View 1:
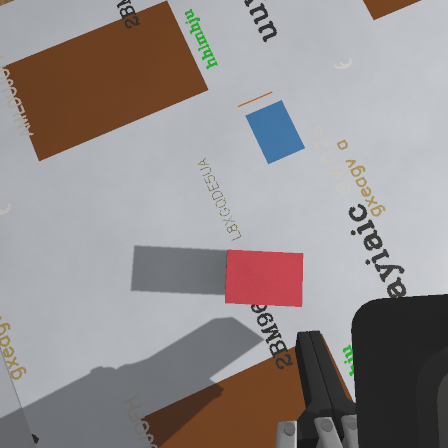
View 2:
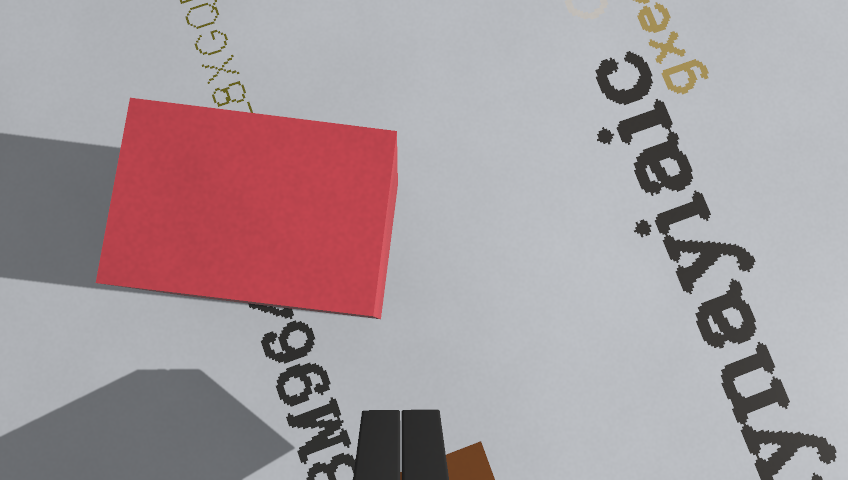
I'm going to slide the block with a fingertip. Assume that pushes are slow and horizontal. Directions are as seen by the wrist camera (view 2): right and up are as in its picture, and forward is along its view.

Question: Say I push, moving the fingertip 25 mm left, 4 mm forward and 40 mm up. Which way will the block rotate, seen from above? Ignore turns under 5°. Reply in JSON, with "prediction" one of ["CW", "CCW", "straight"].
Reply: {"prediction": "CCW"}
